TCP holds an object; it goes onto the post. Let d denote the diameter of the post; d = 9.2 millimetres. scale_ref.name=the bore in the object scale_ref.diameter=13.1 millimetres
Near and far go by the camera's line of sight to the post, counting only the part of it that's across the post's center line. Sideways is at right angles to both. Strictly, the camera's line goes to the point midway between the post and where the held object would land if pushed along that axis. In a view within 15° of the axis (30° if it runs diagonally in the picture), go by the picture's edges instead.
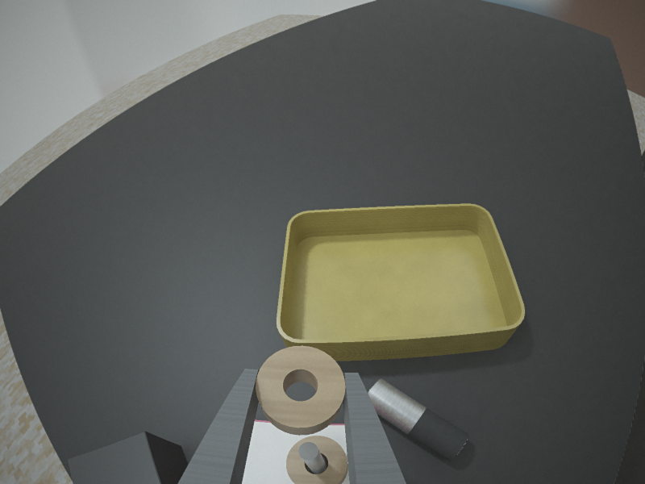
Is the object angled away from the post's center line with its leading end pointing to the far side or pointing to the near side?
far side
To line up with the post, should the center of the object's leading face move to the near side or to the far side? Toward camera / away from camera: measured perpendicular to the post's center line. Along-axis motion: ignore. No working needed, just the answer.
near side
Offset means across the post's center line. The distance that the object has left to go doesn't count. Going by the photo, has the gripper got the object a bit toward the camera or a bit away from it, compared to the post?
A bit away from the camera, 14.7 mm.
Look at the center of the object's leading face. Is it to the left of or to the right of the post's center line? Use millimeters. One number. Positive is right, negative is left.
7.8
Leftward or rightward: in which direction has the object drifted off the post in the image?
Rightward
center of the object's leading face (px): (301, 396)
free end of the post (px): (308, 451)
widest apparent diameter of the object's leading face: 82 px
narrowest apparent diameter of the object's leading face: 75 px
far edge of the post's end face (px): (304, 442)
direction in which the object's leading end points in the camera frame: [-0.03, 0.69, 0.72]
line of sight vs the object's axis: 18°
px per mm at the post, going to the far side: 2.0
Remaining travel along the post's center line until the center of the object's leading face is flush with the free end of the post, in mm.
Unclear when looking along the axis: roughly 19 to 37 mm. A side view would settle it.
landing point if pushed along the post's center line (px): (310, 418)
